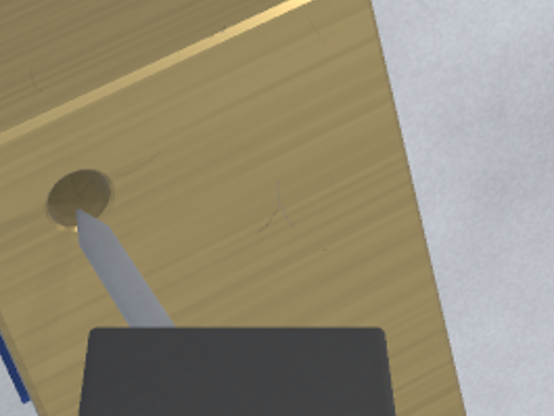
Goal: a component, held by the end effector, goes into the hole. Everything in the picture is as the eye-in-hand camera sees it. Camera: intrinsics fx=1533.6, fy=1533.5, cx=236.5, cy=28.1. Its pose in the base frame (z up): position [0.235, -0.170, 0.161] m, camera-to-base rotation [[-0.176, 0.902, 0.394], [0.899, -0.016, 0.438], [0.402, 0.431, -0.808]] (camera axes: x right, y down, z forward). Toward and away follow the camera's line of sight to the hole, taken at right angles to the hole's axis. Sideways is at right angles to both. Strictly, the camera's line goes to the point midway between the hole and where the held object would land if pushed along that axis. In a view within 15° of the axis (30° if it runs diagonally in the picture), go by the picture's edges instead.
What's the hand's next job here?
It's lined up and straight, so push it straight in.

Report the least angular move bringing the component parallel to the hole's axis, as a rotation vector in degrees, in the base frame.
[0, 2, 0]

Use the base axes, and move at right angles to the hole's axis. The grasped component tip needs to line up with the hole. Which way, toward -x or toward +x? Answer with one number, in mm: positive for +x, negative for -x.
-0.3

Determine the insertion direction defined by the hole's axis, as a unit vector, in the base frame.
[0.00, 0.00, -1.00]

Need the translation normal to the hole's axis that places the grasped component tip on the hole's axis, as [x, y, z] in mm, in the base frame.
[-0.3, 0.5, 0.0]

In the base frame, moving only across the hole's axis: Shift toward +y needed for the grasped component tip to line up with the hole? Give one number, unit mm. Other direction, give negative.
0.5

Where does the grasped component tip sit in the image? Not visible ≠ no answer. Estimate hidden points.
(78, 211)

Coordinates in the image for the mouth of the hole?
(80, 200)

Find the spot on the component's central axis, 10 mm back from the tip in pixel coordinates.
(120, 276)

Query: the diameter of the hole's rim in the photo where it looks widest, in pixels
67 px

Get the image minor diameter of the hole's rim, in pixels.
52 px

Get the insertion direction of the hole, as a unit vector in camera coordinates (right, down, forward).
[-0.40, -0.43, 0.81]

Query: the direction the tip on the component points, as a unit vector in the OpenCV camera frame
[-0.41, -0.41, 0.82]

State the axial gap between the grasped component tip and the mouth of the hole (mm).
1.1 mm

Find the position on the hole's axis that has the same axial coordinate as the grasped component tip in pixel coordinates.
(84, 208)

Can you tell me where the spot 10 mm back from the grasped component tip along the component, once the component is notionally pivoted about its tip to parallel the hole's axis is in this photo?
(119, 280)
